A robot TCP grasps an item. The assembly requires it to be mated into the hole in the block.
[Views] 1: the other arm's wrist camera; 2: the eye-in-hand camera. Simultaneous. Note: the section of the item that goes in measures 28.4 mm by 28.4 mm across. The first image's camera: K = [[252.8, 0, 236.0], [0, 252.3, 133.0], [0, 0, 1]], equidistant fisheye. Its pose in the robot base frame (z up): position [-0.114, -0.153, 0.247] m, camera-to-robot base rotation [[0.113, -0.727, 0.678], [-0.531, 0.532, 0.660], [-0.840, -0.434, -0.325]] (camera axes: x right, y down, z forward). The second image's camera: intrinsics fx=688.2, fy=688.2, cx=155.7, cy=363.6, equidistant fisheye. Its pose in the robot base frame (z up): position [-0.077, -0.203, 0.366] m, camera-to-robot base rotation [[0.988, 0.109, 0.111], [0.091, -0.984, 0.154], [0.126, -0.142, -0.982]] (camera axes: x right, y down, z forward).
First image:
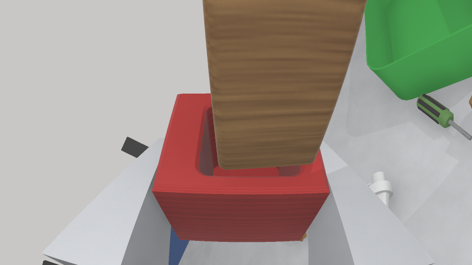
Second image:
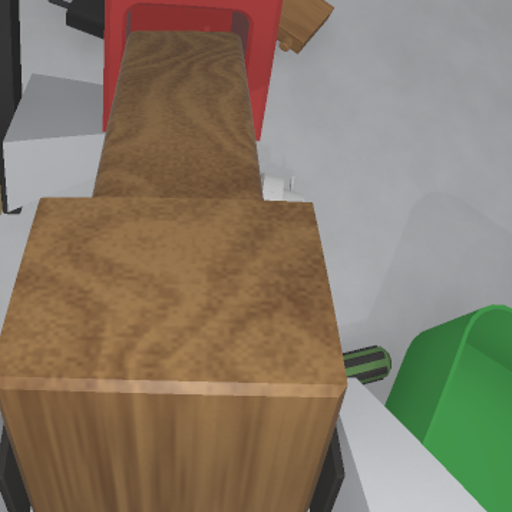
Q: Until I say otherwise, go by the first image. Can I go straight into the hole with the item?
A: No. Swing the item's rear end 2° away from the camera, pivoting on its tip. Roll it 4° clockwise, as seen from its rear end. Shift the item 4.0 mm left. Then guide it straight in.
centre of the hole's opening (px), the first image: x=249, y=134
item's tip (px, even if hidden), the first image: x=262, y=132
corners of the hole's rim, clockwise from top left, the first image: x=206, y=103, x=290, y=104, x=304, y=174, x=196, y=173
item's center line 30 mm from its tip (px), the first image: x=270, y=49
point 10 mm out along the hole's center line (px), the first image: x=251, y=111
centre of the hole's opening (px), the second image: x=185, y=63
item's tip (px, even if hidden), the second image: x=184, y=79
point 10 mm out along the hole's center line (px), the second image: x=186, y=80
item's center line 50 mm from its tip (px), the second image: x=180, y=184
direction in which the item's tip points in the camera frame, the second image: [0.05, -0.75, 0.66]
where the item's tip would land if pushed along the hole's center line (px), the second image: x=183, y=77
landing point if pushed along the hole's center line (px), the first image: x=262, y=134

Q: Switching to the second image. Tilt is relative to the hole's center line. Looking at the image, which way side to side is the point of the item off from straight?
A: Right

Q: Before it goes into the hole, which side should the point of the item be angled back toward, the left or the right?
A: It should be angled back toward the left.
